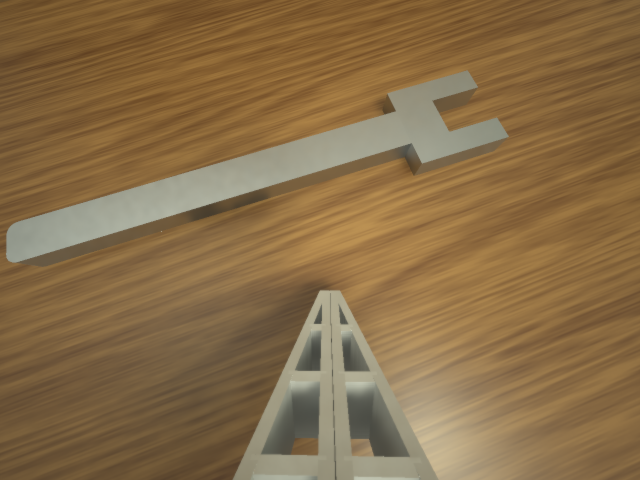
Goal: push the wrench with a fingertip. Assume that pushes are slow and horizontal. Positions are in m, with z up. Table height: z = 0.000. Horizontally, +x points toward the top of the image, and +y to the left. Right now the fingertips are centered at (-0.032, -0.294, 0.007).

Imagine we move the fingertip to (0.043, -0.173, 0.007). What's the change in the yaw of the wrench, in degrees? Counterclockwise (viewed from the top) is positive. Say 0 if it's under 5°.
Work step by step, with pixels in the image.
The push goes from (329, 304) to (110, 163).
In the image, it goes mostly left.
The center of mass is at (285, 169).
The push's line passes below the center of mass.
Pushing left, below the center of mass, turns it clockwise.
Answer: -18

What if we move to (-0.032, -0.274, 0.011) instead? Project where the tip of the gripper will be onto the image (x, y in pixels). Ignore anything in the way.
(285, 303)

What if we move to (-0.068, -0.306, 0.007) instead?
(359, 390)

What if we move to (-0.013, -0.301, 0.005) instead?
(343, 263)
